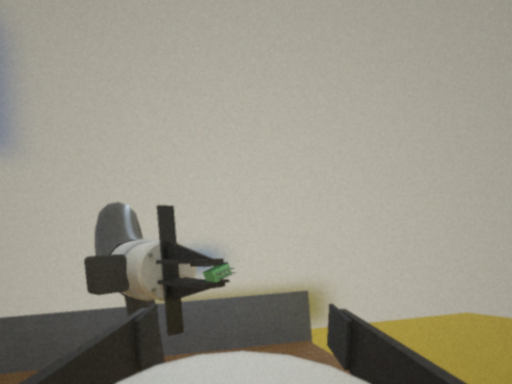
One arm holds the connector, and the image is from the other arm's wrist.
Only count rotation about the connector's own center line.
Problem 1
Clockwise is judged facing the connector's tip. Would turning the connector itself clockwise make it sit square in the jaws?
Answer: yes

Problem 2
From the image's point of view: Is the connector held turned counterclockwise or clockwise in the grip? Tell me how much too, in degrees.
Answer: counterclockwise, 18°

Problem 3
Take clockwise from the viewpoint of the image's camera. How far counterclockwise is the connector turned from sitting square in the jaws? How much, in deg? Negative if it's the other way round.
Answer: 18
